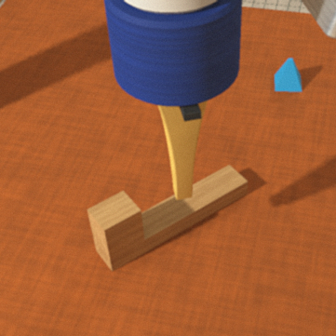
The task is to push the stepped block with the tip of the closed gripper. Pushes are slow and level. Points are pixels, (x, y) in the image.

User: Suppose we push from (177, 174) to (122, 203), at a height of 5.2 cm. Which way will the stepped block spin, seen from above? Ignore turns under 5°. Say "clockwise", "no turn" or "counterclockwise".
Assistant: no turn
